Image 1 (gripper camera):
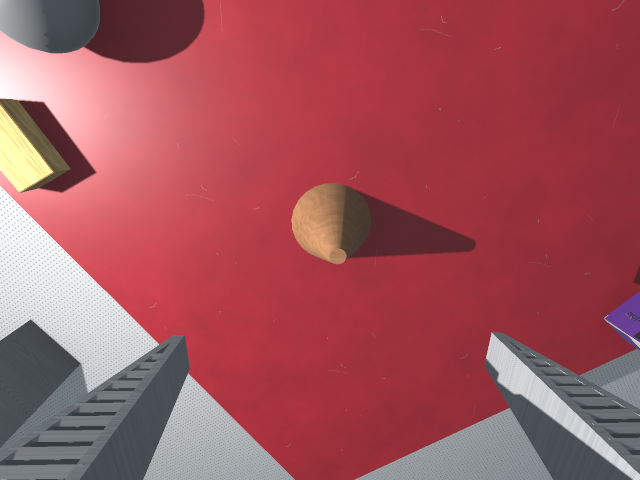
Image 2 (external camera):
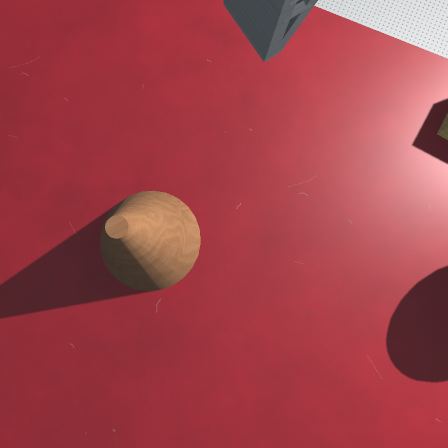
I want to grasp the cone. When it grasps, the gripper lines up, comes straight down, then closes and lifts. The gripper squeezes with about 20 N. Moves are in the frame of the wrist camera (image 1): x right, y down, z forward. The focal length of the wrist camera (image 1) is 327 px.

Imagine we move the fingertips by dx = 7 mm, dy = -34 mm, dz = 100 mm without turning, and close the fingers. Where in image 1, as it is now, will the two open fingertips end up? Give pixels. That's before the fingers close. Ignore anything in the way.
(259, 248) and (421, 248)

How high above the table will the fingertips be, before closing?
87 mm

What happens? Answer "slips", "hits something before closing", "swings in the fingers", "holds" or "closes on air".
closes on air

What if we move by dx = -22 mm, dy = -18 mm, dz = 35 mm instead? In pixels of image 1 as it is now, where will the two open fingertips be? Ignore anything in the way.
(170, 286) and (403, 285)

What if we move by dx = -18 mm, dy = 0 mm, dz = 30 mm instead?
(174, 329) and (415, 327)

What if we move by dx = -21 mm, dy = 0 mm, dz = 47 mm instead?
(183, 319) and (398, 318)

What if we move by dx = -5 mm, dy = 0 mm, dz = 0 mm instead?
(174, 352) and (475, 349)
